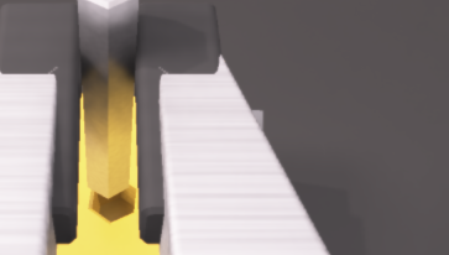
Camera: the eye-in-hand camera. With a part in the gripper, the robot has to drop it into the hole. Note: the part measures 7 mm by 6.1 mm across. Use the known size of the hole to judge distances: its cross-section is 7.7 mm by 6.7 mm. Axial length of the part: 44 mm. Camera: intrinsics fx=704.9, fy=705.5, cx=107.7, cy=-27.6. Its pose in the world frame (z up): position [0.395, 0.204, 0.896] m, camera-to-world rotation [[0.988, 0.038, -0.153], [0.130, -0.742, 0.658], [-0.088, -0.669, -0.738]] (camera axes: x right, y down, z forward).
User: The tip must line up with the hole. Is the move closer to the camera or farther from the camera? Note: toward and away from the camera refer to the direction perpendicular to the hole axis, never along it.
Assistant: Farther
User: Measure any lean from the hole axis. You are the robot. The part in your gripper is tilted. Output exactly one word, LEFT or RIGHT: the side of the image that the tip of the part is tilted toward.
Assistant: LEFT
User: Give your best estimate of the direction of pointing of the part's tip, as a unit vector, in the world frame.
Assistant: [-0.09, 0.00, -1.00]
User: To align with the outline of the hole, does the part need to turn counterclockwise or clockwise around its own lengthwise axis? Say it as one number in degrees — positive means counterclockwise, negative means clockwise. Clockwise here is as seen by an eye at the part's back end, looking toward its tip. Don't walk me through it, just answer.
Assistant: -7
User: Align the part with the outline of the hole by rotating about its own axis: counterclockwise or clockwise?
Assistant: Clockwise
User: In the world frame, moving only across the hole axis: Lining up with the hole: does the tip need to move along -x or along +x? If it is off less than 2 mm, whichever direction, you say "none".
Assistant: none
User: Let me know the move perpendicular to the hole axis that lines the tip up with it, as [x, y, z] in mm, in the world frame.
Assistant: [0.0, 0.9, 0.0]
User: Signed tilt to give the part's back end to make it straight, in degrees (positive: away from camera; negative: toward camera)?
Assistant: +2°
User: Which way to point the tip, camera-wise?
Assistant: Toward the camera.
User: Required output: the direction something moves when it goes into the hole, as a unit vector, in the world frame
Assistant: [0.00, 0.00, -1.00]
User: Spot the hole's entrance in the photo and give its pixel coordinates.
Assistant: (114, 197)
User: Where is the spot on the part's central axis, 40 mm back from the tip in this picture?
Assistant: (108, 6)
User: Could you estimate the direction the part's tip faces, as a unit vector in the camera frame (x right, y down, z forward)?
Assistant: [0.00, 0.66, 0.75]
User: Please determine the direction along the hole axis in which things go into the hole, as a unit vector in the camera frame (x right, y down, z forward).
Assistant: [0.09, 0.67, 0.74]
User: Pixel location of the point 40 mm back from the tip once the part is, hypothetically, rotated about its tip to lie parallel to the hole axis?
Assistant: (74, 3)
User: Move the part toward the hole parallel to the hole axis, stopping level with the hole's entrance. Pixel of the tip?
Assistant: (113, 202)
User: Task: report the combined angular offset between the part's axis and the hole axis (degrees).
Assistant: 5°
